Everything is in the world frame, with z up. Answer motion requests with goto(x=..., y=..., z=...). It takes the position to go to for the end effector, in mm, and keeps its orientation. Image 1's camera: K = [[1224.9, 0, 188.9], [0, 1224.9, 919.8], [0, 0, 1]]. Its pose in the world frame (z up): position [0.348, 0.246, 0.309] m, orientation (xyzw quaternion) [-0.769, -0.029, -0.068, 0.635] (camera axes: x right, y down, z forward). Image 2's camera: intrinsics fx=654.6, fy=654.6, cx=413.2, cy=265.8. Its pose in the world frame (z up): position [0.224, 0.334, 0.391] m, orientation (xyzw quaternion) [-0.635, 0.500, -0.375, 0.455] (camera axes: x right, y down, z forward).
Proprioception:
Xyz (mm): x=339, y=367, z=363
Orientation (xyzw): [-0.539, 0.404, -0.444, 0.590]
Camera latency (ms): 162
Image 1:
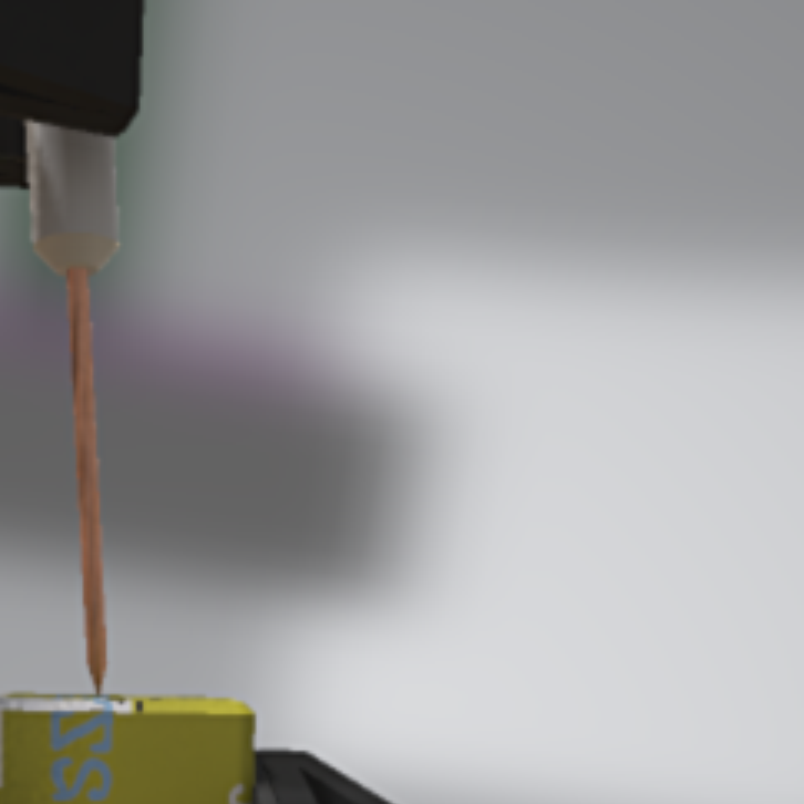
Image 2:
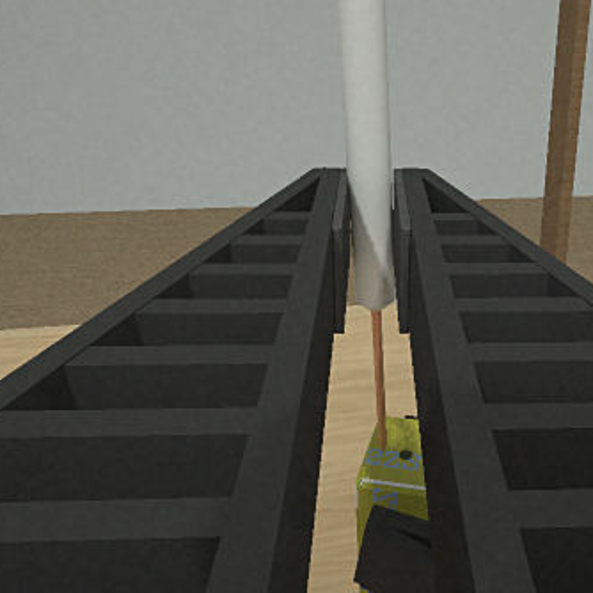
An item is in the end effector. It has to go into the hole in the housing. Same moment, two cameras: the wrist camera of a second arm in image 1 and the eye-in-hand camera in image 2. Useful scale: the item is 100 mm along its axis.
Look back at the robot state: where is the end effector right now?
x=339, y=367, z=363

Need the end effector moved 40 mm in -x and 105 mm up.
goto(x=299, y=367, z=468)
